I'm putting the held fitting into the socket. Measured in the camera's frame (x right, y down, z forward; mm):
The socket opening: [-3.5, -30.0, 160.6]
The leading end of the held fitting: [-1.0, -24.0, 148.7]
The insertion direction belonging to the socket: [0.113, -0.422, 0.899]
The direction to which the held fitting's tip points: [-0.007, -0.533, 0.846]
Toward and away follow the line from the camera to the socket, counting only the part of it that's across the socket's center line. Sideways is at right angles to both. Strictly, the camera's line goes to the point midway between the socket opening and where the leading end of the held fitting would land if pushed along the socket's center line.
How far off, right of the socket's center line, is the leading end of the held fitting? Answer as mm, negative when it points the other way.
+3.8

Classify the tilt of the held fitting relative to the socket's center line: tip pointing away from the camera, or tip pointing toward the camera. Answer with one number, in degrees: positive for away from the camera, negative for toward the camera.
-4

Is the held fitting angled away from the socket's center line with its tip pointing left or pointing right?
left
